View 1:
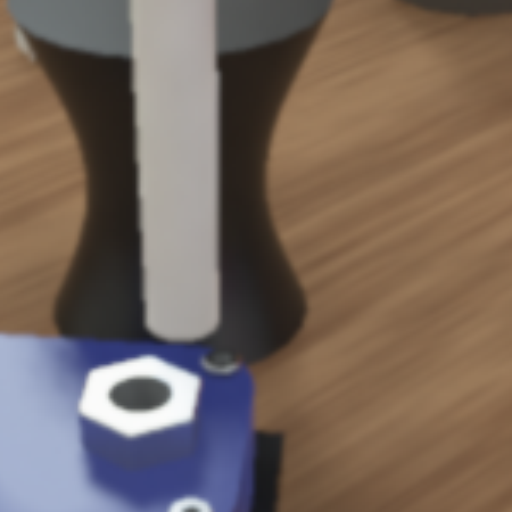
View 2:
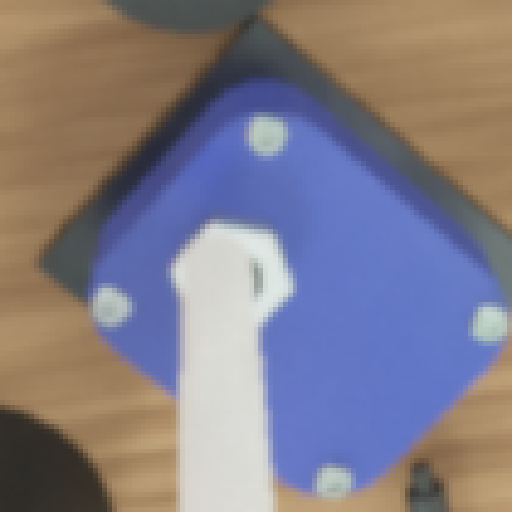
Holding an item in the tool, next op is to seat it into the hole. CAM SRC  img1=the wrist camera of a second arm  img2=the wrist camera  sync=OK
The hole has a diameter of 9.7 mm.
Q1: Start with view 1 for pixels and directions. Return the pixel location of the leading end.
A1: [182, 320]

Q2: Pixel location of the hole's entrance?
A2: [140, 393]

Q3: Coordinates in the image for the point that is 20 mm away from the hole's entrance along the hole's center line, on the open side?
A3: [133, 271]

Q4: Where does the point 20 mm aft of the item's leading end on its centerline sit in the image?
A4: [178, 180]

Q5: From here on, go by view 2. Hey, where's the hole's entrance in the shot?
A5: [231, 280]

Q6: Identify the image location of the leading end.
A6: [217, 265]

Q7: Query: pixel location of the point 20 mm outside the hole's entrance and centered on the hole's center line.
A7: [234, 332]

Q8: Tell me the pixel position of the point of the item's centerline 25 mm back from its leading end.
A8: [219, 335]

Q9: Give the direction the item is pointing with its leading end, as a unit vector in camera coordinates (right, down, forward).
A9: [-0.02, -0.31, 0.95]

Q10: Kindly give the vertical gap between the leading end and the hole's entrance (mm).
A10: 16 mm

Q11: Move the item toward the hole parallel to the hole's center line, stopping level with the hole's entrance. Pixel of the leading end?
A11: [216, 227]

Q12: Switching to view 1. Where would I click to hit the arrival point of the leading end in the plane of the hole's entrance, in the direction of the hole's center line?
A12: [185, 417]

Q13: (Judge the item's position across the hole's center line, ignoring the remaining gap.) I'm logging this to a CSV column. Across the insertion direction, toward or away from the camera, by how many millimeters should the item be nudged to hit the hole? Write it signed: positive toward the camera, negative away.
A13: -6

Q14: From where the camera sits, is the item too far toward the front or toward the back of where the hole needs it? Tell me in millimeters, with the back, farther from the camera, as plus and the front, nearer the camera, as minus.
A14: -6 mm

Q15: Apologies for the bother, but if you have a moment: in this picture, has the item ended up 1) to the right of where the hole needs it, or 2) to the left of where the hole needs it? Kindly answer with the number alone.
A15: 1

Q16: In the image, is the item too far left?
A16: No

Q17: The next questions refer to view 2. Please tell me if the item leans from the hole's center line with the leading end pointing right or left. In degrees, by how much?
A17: 0 deg
